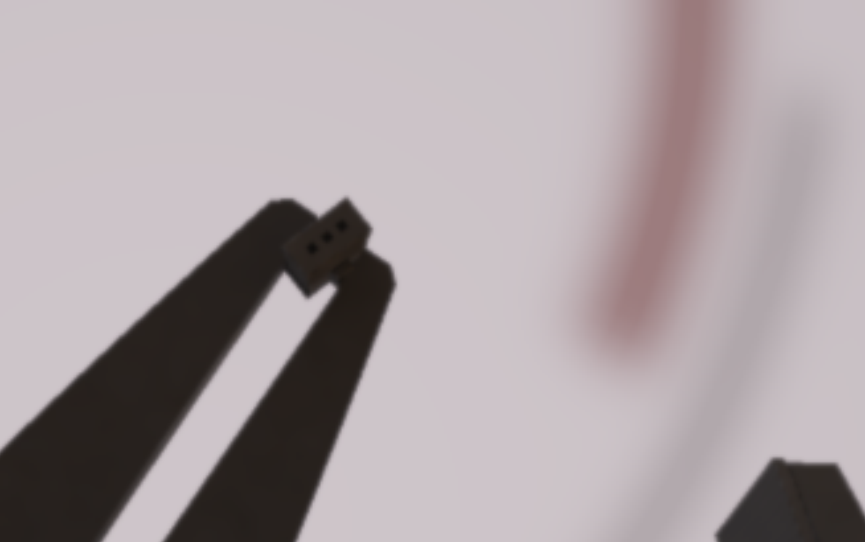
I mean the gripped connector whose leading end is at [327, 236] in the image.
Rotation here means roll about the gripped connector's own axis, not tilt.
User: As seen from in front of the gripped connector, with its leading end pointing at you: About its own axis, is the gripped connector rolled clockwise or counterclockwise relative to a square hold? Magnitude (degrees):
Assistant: Clockwise, 18°

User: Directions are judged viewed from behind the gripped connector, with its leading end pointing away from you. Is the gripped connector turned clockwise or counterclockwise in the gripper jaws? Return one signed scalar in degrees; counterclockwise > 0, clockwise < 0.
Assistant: 18

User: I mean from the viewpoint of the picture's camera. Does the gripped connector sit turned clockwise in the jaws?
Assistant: Yes

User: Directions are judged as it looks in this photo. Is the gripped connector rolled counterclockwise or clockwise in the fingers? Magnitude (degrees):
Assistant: Clockwise, 18°
